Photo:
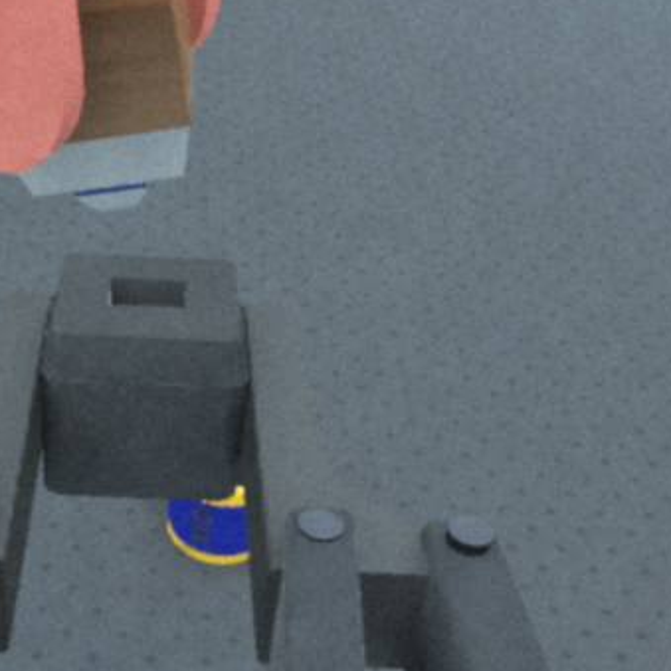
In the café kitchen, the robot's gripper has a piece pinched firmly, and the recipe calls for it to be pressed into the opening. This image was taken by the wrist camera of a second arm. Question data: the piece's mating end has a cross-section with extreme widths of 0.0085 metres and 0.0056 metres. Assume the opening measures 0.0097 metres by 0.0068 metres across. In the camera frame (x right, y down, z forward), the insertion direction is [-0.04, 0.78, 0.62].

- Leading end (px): (118, 201)
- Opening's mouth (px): (148, 292)
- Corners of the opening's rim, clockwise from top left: (111, 277), (186, 281), (186, 307), (108, 304)
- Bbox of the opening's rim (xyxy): [108, 277, 186, 307]
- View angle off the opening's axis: 60°
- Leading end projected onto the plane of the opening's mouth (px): (116, 289)
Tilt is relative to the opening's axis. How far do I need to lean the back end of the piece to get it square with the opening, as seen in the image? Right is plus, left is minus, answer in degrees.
12°
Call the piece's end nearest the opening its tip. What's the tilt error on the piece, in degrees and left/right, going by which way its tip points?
12° right
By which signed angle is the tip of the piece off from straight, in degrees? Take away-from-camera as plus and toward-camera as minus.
+11°
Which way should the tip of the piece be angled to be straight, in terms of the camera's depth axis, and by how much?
Toward the camera, 11°
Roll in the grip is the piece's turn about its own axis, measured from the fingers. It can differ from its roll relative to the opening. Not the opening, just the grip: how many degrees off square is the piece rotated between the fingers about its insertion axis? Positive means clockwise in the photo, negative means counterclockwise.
-27°
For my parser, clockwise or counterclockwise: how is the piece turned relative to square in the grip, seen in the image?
counterclockwise
